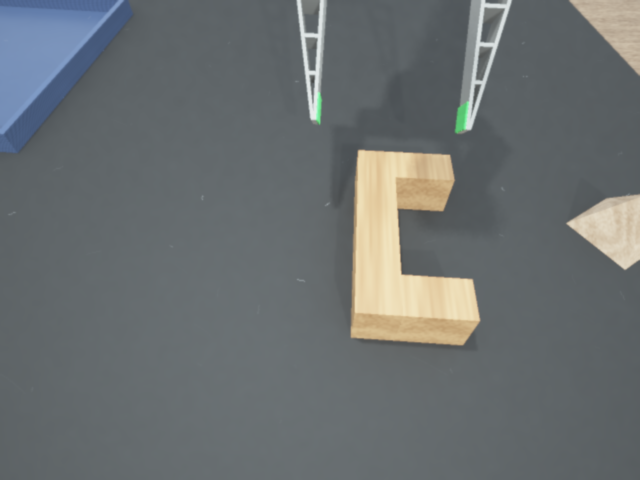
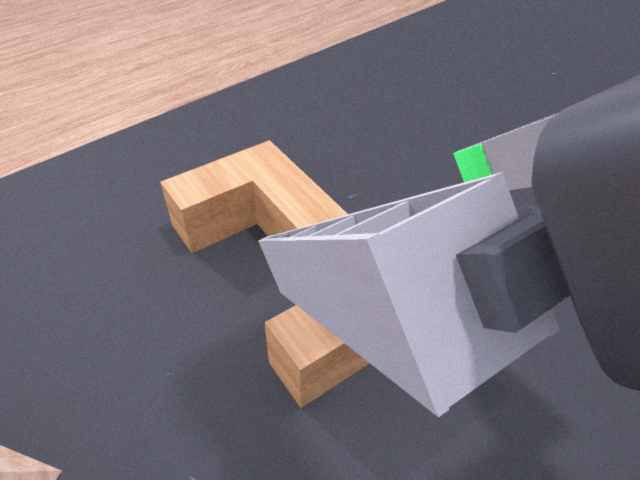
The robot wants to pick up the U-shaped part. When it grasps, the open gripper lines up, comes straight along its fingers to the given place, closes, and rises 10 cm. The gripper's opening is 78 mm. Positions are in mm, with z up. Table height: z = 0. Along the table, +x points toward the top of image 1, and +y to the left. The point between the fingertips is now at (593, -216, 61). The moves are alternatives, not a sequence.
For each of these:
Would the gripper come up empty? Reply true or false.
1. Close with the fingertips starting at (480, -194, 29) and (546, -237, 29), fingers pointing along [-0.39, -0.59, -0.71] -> true
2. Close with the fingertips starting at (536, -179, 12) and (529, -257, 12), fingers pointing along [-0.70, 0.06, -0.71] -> false
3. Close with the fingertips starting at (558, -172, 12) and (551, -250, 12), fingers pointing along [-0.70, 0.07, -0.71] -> false
